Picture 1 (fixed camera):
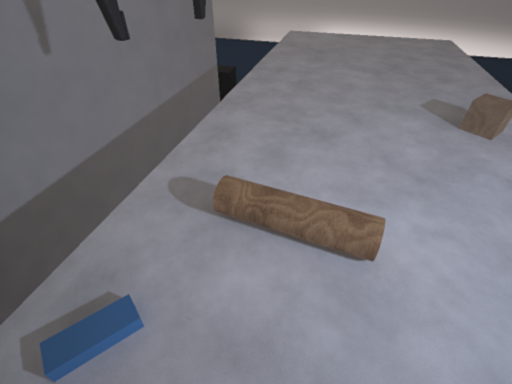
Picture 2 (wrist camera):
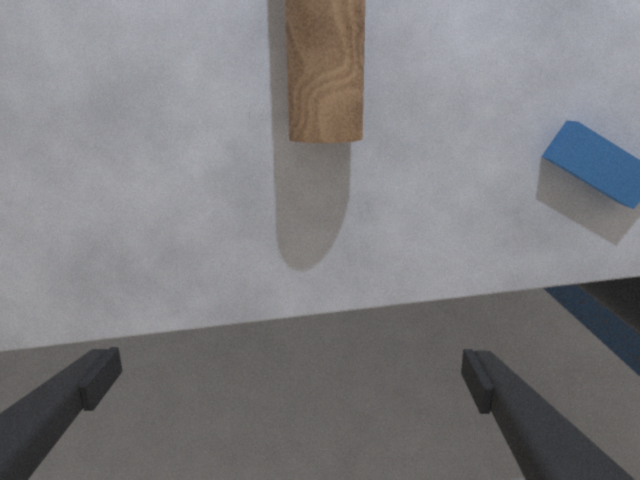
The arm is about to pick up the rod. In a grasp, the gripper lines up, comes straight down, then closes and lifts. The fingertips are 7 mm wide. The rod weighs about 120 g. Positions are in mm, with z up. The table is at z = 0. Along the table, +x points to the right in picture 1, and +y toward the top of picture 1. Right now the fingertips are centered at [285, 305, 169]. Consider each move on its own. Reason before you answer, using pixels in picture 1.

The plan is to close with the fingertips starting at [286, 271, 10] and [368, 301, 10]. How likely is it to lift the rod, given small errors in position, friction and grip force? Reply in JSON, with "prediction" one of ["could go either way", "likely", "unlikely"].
Open fingertips: [190, 207] and [268, 189]
Their height above the table: 10 mm
Way in: clear.
The fingers overlap it by 30 mm from their tips.
They only catch its edge, so the first finger pushes it aside.
Answer: {"prediction": "unlikely"}

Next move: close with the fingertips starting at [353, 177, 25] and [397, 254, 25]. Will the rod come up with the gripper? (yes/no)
Open fingertips: [254, 276] and [299, 207]
Their height above the table: 25 mm
Way in: a finger hits the rod at [304, 198].
Answer: no

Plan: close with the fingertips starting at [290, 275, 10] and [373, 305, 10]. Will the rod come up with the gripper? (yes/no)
Open fingertips: [195, 204] and [271, 186]
Their height above the table: 10 mm
Way in: clear.
The fingers overlap it by 30 mm from their tips.
They meet a corner or a slope.
That's too steep for friction to hold.
Answer: no

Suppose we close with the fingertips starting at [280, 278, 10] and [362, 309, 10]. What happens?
Open fingertips: [185, 202] and [262, 184]
Their height above the table: 10 mm
Way in: clear.
The fingers overlap it by 26 mm from their tips.
They only catch its edge, so the first finger pushes it aside.
Answer: A finger catches its edge, and pushes it aside.

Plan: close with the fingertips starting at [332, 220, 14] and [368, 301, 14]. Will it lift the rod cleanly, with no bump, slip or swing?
Open fingertips: [231, 242] and [267, 186]
Their height above the table: 14 mm
Way in: clear.
The fingers overlap it by 26 mm from their tips.
Width at the pads: 39 mm
Once gripped, the pads press on it head-on.
Weight: about 120 g
Center of mass: [293, 214], 42 mm horizontally from the middle of where it's gripped
The pads can hold that.
Answer: Yes.
